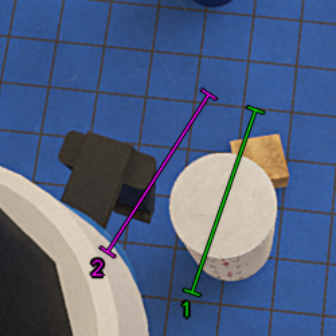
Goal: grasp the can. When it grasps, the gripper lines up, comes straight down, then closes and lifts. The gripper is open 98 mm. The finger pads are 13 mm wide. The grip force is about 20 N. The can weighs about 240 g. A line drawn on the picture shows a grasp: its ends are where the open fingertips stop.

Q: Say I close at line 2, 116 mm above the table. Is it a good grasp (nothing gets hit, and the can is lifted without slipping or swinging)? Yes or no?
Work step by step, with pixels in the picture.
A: Open fingertips: (107, 251) and (208, 94)
Way in: clear.
Between the pads: nothing. They close 7 mm to the side of it.
Answer: No
